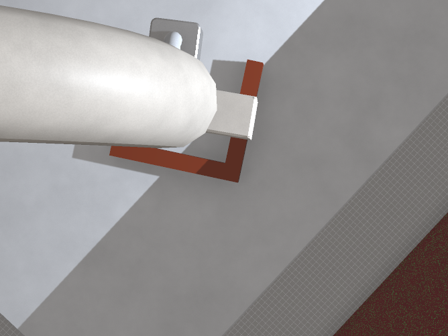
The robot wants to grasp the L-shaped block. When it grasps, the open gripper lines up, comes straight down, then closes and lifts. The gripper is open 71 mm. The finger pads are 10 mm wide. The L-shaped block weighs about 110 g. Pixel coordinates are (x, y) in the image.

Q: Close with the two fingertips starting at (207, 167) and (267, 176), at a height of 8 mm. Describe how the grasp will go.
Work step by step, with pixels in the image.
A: Way in: a finger hits the L-shaped block at (206, 171).
Answer: A finger hits the L-shaped block on the way in.
